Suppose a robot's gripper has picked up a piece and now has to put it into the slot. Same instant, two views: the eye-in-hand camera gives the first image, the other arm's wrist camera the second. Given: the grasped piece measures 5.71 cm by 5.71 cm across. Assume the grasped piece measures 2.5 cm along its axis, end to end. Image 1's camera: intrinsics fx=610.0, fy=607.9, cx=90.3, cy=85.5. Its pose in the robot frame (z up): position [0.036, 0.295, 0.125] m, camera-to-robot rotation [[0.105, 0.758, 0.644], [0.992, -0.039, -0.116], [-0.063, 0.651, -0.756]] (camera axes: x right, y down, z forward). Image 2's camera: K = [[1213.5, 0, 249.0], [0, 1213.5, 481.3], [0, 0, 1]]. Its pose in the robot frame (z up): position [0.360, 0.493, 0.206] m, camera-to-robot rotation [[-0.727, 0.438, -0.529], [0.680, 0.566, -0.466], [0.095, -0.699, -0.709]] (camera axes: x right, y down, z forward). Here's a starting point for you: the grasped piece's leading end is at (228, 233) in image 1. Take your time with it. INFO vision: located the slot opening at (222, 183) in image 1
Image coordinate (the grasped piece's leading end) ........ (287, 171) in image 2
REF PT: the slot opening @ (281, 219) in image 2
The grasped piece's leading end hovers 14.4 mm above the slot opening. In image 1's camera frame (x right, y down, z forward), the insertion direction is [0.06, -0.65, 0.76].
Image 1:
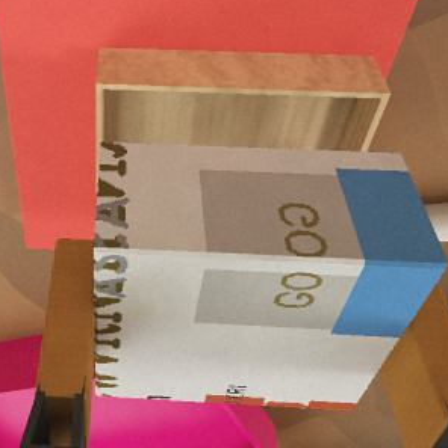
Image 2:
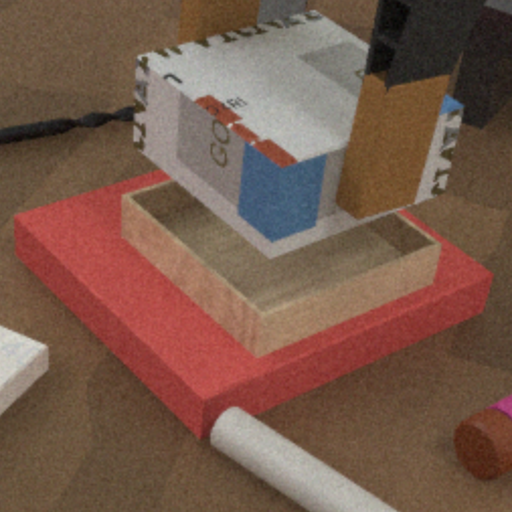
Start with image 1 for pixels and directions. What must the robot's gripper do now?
It's lined up and straight, so push it straight in.
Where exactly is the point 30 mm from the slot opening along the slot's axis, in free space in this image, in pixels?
(237, 296)
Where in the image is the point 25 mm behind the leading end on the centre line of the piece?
(242, 341)
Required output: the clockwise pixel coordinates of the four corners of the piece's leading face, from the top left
(104, 142), (395, 152), (325, 304), (103, 293)
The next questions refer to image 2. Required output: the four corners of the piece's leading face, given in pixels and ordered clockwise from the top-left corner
(136, 148), (302, 98), (439, 194), (270, 259)
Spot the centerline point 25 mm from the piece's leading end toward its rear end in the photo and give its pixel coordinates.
(299, 81)
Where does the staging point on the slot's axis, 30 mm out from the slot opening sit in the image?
(295, 116)
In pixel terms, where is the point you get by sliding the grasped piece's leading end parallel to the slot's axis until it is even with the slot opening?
(281, 219)
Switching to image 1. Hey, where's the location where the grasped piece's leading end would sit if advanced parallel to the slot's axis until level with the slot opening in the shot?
(221, 183)
